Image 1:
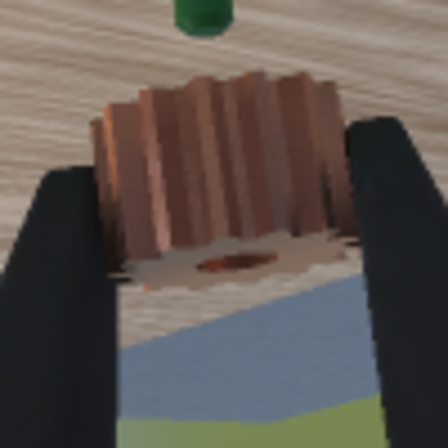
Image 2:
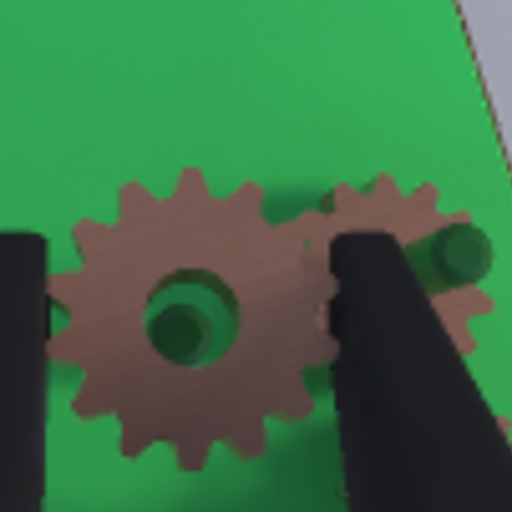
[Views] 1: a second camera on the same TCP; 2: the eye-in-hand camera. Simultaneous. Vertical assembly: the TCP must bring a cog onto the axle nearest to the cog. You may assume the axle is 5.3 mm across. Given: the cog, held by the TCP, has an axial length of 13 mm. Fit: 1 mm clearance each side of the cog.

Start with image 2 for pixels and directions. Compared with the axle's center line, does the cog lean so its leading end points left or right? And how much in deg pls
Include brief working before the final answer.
Leading end at (186, 328)
10 mm back along its center line: (190, 320)
If it were straight, that would be at (194, 324)
The difference has a component of 3.2 px left
At about 13.23 px/mm, that's 3.2 / 13.23 = 0.2 mm
Its tail end leans asin(0.2 / 10) = 1° that way, so its leading end points right
So: Right, 1°

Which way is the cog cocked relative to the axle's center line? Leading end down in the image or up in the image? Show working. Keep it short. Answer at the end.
Leading end at (186, 328)
10 mm back along its center line: (190, 320)
If it were straight, that would be at (194, 324)
The difference has a component of 4.1 px up in the image
At about 13.47 px/mm, that's 4.1 / 13.47 = 0.3 mm
Its tail end leans asin(0.3 / 10) = 2° that way, so its leading end points down in the image
So: Down
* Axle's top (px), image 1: (206, 32)
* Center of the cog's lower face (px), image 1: (215, 109)
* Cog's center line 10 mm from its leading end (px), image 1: (231, 222)
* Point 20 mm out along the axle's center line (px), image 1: (231, 256)
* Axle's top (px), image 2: (182, 335)
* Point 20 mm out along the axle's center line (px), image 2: (196, 326)
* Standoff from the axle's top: 7.0 mm
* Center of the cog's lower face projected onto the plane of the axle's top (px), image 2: (181, 331)
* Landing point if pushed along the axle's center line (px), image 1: (206, 33)

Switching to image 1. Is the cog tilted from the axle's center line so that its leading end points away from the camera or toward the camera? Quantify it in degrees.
Toward, 2°
